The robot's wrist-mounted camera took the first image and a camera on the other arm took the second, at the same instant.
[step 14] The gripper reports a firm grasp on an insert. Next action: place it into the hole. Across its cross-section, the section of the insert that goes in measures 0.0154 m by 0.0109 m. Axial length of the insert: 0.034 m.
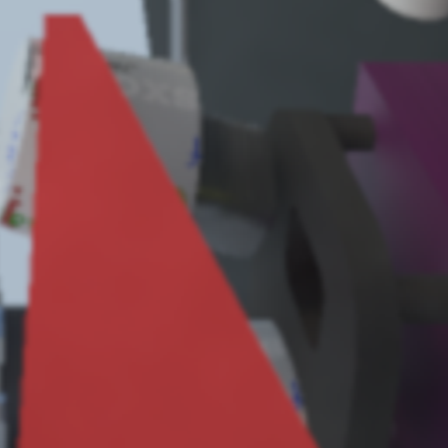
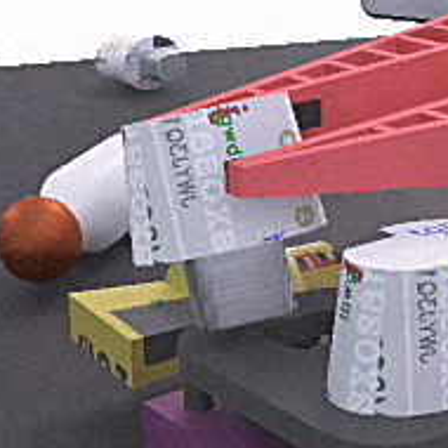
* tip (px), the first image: (257, 193)
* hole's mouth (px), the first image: (303, 277)
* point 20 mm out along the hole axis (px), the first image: (138, 275)
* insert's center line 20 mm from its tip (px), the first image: (111, 153)
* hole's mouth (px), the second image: (315, 328)
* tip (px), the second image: (246, 318)
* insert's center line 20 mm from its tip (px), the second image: (221, 195)
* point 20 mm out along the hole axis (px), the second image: (316, 211)
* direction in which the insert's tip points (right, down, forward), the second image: [0.20, 0.96, 0.19]
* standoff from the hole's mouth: 3.4 mm
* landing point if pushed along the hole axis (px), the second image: (246, 338)
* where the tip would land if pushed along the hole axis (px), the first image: (283, 193)

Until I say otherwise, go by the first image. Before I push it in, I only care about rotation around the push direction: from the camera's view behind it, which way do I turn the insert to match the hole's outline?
Counterclockwise

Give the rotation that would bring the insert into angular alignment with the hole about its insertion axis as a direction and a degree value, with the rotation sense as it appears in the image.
anticlockwise 21 deg

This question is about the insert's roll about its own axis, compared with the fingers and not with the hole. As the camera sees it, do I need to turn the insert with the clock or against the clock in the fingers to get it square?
against

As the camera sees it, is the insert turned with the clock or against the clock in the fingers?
with

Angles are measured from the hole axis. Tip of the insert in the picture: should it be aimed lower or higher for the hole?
higher

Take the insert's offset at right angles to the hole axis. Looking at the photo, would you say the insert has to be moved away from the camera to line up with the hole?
No

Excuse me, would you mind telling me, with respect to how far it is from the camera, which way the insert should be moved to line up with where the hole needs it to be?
Nearer the camera

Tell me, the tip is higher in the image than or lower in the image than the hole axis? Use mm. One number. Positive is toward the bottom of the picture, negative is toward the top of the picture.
-10.0

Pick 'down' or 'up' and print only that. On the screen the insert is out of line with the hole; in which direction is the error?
up

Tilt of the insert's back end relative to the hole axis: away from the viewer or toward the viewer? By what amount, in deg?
10° toward

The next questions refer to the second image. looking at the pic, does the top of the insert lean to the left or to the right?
left

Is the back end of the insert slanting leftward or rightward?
It slants leftward.
